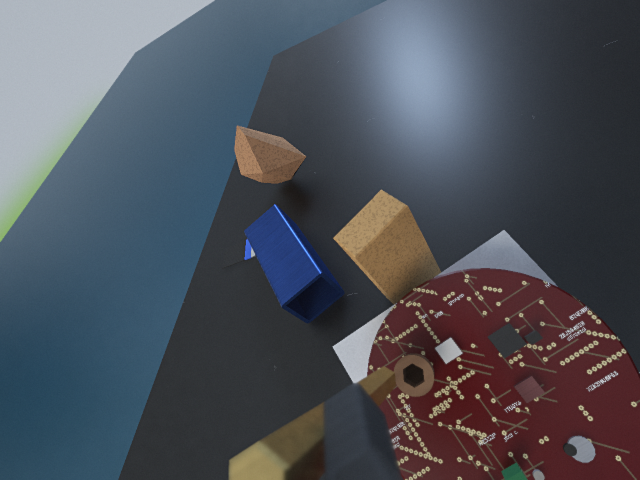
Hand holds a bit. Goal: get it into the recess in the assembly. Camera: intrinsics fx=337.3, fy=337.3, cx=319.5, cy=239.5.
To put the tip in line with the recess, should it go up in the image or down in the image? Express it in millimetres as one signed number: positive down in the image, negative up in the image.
0.6
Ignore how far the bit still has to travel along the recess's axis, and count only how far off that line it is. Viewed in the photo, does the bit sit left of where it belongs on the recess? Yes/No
Yes
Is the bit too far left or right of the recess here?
left
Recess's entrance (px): [413, 375]
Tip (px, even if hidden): [385, 378]
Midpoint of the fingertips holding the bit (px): [315, 433]
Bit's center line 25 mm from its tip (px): [370, 391]
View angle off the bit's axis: 11°
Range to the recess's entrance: 13.3 cm
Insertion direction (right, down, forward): [0.32, 0.25, 0.91]
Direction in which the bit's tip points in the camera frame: [0.32, 0.25, 0.91]
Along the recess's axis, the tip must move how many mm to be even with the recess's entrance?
Hard to tell when looking along the axis: about 12 to 27 mm. A look from the side would settle it.
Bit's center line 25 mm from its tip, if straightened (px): [370, 391]
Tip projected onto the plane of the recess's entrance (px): [391, 373]
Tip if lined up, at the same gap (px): [409, 381]
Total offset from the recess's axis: 7.5 mm
